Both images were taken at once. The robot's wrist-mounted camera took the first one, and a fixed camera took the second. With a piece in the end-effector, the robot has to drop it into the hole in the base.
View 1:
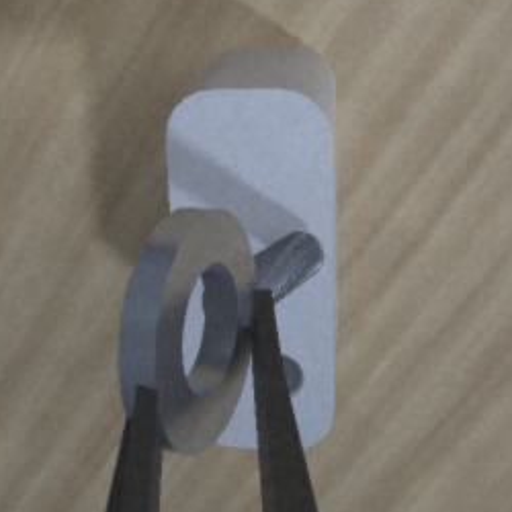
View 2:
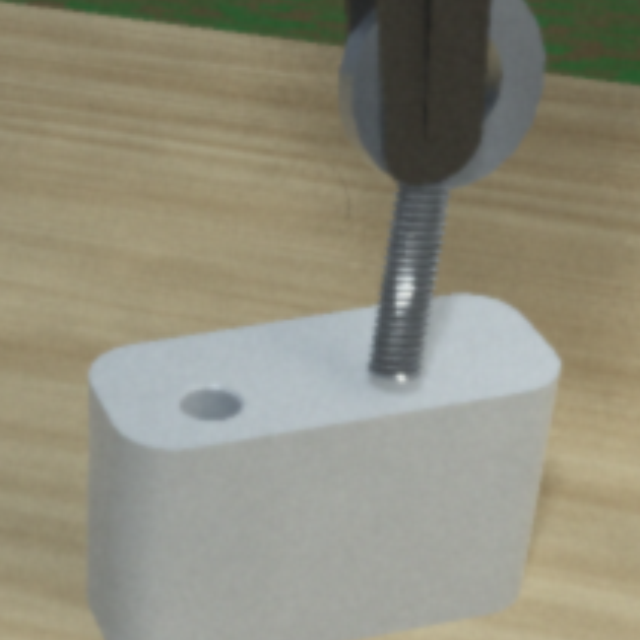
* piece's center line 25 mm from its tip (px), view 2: [421, 201]
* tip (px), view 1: [302, 253]
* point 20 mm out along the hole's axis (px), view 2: [217, 281]
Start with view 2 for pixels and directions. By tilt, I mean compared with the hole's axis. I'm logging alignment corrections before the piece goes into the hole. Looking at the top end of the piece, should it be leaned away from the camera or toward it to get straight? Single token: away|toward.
toward
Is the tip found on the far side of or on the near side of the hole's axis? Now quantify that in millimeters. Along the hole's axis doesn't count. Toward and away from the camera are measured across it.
far side, 6 mm
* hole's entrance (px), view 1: [276, 377]
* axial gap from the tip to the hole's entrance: 3 mm
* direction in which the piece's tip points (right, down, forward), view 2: [-0.09, 0.92, 0.37]
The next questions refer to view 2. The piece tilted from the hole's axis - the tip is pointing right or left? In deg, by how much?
left, 3°
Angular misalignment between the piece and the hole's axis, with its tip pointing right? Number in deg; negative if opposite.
-3
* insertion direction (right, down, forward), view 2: [0.01, 0.77, 0.64]
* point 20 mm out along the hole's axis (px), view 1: [266, 447]
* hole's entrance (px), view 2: [210, 402]
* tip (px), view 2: [392, 374]
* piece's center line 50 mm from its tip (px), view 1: [162, 347]
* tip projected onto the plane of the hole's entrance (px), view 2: [390, 393]
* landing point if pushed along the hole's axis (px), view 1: [303, 245]
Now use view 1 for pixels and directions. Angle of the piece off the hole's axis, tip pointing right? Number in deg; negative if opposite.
17
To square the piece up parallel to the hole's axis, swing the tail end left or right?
right
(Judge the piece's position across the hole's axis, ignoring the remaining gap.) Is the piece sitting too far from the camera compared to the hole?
No
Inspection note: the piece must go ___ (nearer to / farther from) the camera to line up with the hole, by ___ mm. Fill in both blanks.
Farther from, 26 mm
